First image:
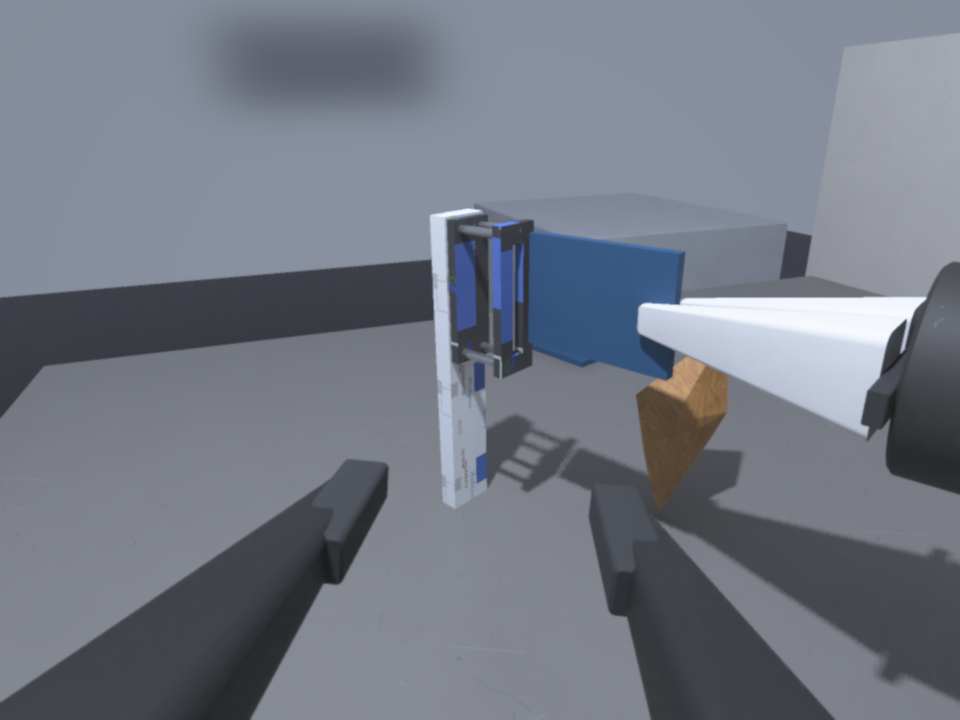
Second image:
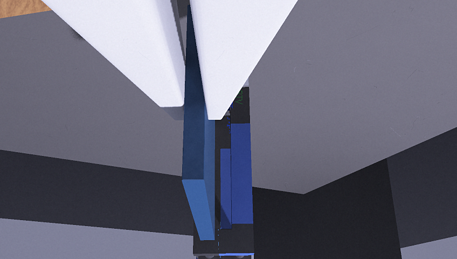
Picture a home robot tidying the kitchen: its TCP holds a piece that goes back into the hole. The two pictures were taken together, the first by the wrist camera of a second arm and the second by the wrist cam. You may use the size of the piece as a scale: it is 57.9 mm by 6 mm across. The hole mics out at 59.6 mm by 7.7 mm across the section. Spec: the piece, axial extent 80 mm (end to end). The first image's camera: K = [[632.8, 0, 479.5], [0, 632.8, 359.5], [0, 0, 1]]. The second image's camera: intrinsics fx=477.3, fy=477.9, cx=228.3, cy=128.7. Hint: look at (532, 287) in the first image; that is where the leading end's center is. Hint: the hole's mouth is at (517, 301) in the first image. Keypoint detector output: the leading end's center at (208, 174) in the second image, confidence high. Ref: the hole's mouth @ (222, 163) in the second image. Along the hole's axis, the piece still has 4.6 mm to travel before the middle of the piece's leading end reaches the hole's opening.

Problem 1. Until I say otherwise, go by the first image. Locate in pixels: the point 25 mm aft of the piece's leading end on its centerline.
(571, 296)
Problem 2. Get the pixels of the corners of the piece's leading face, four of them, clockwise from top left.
(529, 232), (536, 231), (535, 338), (528, 341)
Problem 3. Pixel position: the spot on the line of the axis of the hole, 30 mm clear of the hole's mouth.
(564, 311)
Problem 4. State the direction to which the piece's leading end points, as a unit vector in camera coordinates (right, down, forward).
[-0.73, -0.24, 0.65]
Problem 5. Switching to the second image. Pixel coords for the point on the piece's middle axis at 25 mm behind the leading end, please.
(205, 154)
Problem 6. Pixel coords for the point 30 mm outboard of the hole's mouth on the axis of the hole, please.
(220, 138)
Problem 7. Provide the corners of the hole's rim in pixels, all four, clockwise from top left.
(214, 105), (229, 105), (231, 228), (213, 228)
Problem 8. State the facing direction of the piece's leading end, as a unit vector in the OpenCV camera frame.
[0.01, 0.41, 0.91]
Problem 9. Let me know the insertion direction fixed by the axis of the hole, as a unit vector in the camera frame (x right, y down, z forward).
[0.01, 0.41, 0.91]
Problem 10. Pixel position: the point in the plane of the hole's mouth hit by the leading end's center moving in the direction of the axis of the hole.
(208, 177)
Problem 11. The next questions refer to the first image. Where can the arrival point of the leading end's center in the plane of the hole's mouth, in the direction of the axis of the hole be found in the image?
(525, 286)
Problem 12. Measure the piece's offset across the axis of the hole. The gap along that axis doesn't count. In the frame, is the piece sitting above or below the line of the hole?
Above
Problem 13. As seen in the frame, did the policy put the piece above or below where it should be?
Above
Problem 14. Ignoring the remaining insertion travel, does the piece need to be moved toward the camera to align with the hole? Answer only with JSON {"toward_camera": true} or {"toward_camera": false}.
{"toward_camera": true}
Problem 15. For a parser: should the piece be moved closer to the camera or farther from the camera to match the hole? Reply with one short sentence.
It should be moved closer to the camera.
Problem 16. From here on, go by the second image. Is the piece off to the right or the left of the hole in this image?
The left
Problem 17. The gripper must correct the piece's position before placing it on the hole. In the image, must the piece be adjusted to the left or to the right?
To the right
